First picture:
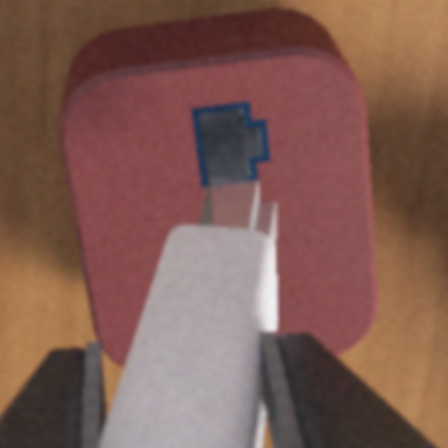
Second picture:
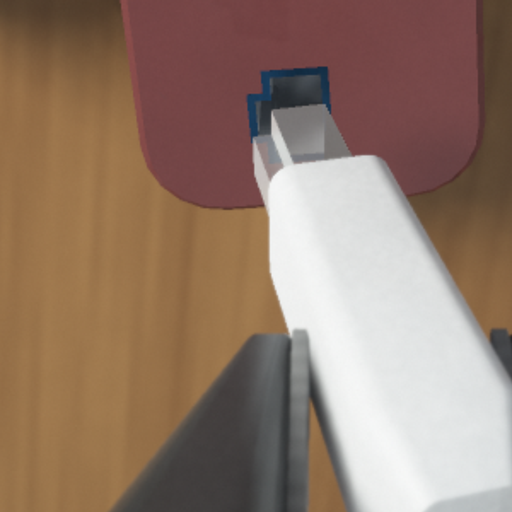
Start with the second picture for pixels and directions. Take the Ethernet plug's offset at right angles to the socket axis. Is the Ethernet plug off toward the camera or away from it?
toward
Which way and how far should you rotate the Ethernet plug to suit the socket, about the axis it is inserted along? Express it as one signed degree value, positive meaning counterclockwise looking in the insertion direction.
+4°
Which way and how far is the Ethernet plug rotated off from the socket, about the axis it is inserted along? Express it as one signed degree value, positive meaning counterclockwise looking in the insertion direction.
-4°
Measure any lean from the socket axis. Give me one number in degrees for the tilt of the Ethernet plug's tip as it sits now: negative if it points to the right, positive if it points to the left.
+13°
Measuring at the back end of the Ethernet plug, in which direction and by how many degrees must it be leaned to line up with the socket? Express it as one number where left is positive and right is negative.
+13°
